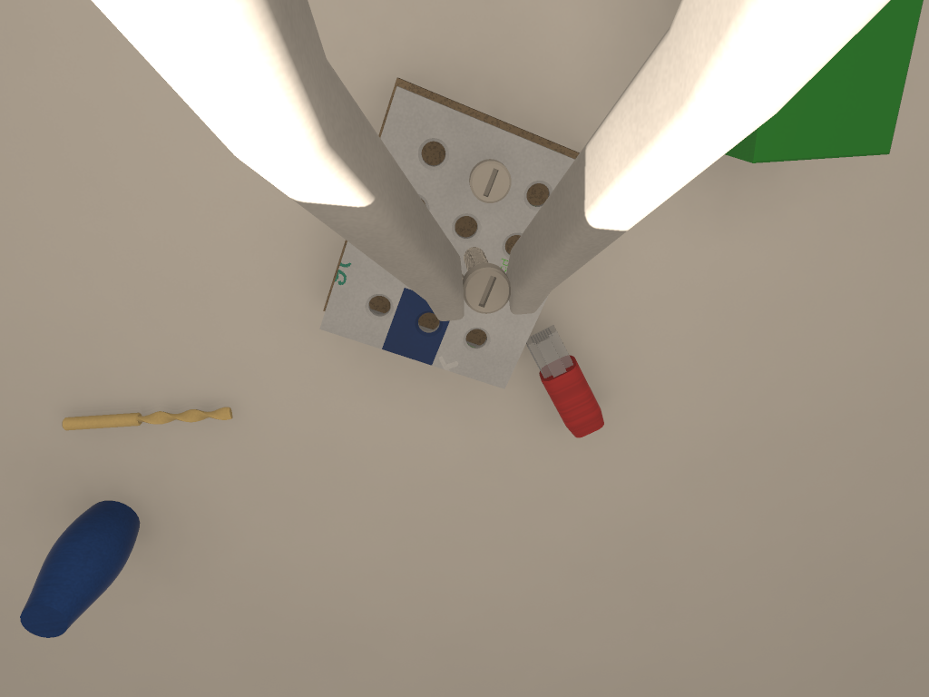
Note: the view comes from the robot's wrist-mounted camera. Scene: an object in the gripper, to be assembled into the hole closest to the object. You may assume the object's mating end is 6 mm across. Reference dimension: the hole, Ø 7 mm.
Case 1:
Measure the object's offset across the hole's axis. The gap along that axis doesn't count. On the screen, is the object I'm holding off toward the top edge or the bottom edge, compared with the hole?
bottom
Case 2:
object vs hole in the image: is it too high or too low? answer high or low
low
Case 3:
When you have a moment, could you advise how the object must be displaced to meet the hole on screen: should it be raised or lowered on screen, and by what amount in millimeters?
Raised, 3.7 mm
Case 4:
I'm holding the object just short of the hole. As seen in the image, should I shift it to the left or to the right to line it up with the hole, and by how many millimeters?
To the left, 1.2 mm
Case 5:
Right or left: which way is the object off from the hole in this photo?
It's off to the right.
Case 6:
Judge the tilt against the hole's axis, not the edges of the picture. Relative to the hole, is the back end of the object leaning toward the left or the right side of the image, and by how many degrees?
Toward the right side, 2 degrees
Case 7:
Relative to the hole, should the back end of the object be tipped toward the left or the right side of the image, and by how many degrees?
Toward the left side, 2 degrees
